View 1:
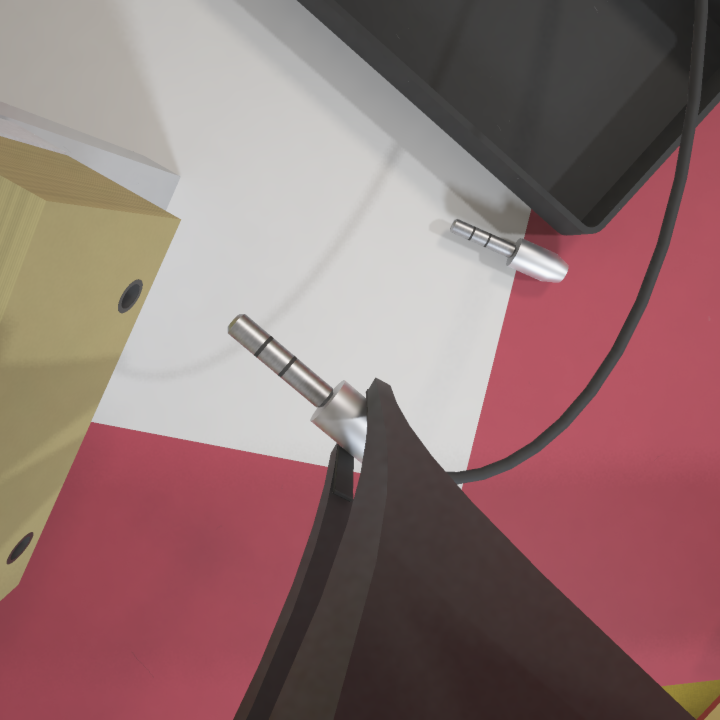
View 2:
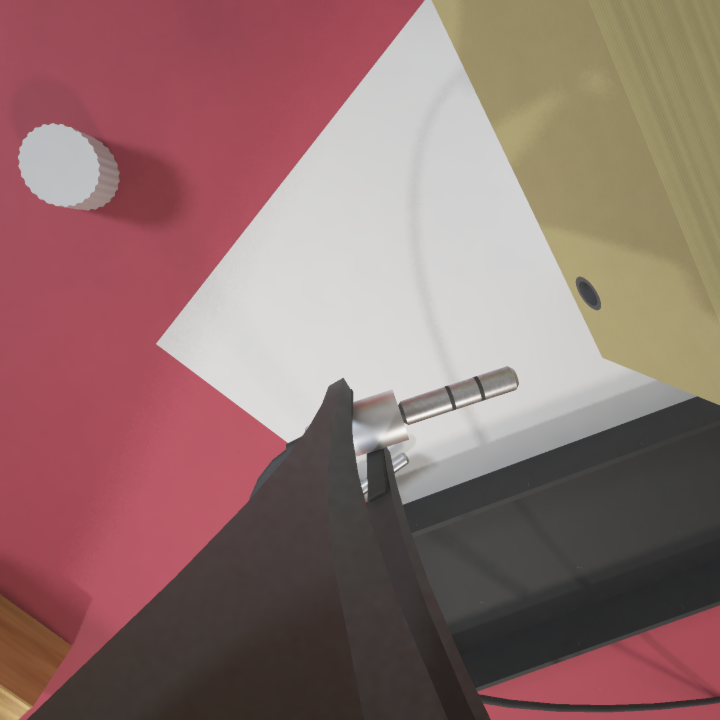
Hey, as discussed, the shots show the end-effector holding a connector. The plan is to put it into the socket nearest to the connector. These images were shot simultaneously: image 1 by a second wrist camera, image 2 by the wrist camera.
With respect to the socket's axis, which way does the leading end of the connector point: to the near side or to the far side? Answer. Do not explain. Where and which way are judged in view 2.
far side
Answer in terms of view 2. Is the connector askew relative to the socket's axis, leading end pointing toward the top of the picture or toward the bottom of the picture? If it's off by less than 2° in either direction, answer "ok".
down
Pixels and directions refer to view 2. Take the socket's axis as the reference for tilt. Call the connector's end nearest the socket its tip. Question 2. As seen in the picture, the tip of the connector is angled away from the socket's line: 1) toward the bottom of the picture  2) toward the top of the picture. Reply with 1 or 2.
1
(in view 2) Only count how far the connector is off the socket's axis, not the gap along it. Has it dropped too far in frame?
Yes
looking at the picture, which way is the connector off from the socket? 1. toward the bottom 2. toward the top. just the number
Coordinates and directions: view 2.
1
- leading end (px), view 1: (233, 321)
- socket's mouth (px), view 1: (130, 296)
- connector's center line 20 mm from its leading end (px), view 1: (296, 374)
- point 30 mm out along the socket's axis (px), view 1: (237, 355)
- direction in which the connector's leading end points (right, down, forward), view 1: [-0.75, -0.65, -0.12]
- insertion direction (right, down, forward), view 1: [-0.87, -0.49, -0.06]
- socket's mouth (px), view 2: (588, 293)
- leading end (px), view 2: (515, 376)
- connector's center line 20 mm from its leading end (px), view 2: (438, 401)
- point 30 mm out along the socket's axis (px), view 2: (482, 354)
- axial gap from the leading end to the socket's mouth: 26 mm
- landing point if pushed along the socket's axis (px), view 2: (608, 323)
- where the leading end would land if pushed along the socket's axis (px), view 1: (136, 267)
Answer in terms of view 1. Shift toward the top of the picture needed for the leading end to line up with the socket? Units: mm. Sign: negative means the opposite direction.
-7
